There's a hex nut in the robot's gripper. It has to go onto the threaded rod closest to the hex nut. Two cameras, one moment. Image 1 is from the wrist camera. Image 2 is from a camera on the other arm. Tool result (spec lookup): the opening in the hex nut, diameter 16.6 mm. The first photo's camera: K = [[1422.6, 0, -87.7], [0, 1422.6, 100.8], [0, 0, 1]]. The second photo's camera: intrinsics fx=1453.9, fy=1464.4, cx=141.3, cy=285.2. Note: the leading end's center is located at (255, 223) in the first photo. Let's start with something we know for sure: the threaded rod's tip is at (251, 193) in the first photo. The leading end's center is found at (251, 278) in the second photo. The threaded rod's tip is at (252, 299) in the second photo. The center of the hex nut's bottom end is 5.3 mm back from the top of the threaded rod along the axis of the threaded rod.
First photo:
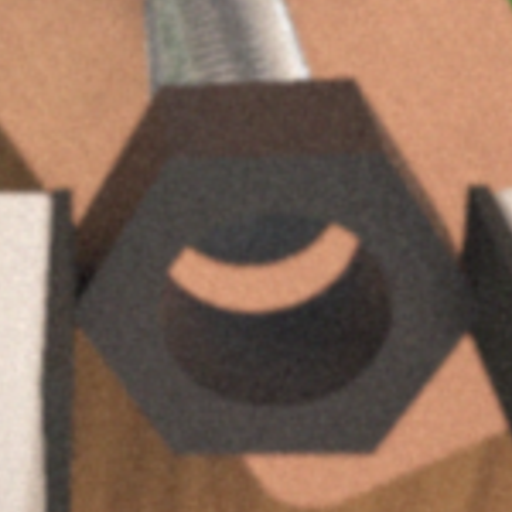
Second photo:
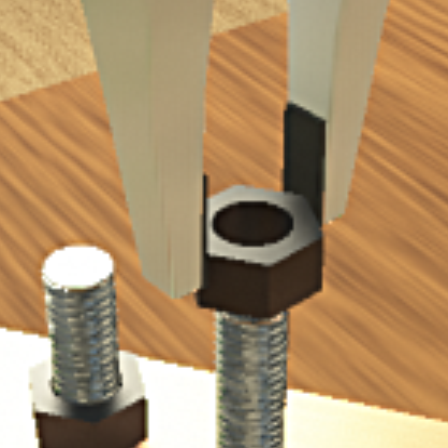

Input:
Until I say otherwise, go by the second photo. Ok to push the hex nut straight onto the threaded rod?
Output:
Yes. It's lined up and straight, so push it straight on.
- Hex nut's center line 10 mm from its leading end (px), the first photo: (268, 287)
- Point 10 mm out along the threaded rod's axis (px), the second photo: (252, 259)
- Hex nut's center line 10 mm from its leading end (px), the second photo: (252, 238)
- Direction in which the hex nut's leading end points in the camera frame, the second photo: [0.03, 0.81, 0.59]
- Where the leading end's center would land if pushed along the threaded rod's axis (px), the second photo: (251, 299)
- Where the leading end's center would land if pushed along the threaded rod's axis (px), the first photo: (249, 193)

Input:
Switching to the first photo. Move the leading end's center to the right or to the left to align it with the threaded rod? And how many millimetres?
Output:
0 mm
